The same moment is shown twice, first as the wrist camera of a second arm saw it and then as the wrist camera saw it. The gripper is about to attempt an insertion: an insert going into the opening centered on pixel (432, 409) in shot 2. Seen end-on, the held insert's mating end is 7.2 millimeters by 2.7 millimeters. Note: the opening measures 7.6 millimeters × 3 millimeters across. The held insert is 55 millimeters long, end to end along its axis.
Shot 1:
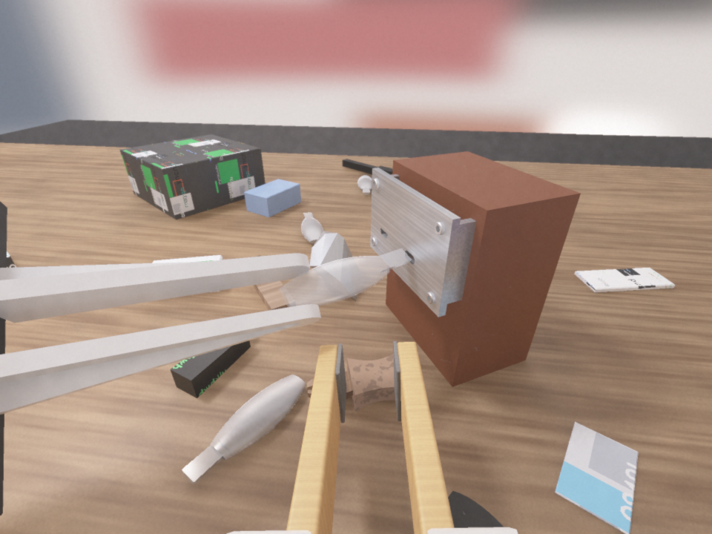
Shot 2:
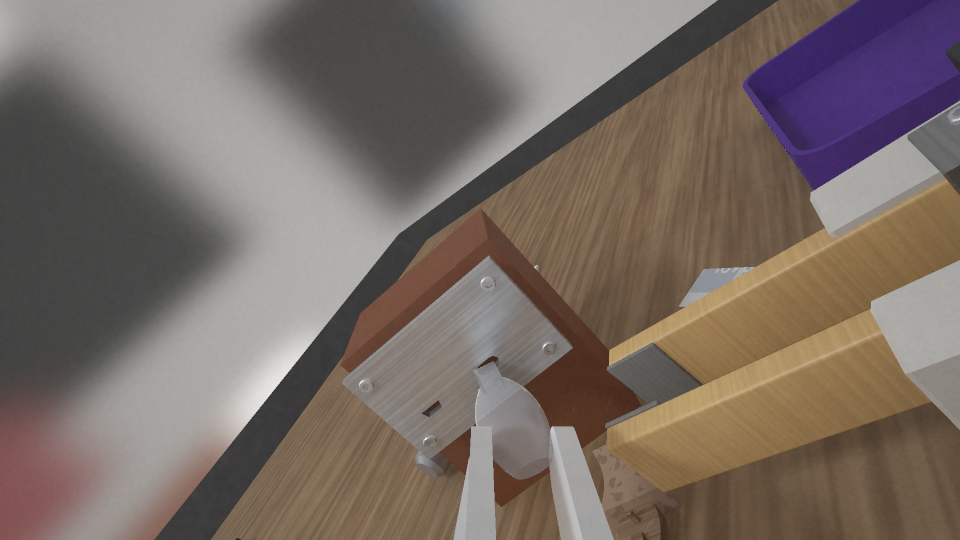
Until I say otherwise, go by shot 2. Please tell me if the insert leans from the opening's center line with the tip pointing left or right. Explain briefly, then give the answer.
Tip at [484, 369]
50 mm back along its center line: [527, 457]
If it were straight, that would be at [498, 480]
The difference has a component of 29.9 px right
At about 4.35 px/mm, that's 29.9 / 4.35 = 6.9 mm
Its tail end leans asin(6.9 / 50) = 8° that way, so its tip points left
=> left

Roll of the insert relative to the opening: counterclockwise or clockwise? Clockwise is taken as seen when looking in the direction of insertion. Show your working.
Across its tip, its midline runs from [474, 374] to [494, 364]
Matched to the opening, that would run from [476, 376] to [492, 361]
So it's rolled about 19° clockwise
=> clockwise

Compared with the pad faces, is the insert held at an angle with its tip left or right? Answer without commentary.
left

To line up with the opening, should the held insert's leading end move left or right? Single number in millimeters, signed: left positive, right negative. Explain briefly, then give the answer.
Tip at [484, 369], opening at [432, 409]
Gap along the axis ≈ 1.0 mm
Pushed straight in, it lands at [484, 367]
Its miss has a component of 52.7 px right
Scale that way ≈ 3.08 px/mm
Offset = 52.7 / 3.08 = 17.1 mm
=> 17.1

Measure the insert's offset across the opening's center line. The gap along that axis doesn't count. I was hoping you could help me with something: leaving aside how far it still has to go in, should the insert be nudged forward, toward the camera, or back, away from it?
back

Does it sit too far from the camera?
No.

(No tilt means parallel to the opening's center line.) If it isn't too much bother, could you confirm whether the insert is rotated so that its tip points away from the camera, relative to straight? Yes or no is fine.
Yes

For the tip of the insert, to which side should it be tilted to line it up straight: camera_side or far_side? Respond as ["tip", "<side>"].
["tip", "camera_side"]

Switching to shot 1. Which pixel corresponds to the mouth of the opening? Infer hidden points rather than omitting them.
[383, 233]

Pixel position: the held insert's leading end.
[406, 256]

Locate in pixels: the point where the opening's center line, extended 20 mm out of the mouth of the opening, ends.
[344, 241]

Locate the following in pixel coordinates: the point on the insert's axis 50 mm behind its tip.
[296, 294]

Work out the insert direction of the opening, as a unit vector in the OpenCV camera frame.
[0.92, -0.20, 0.33]

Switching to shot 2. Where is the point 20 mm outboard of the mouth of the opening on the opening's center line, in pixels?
[430, 449]

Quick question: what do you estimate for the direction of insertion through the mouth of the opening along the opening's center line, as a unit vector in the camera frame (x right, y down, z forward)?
[-0.05, -0.33, 0.94]

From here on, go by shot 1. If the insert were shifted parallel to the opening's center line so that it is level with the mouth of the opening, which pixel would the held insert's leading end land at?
[408, 255]

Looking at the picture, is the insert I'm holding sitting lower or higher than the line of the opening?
lower

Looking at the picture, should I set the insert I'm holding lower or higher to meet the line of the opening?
higher
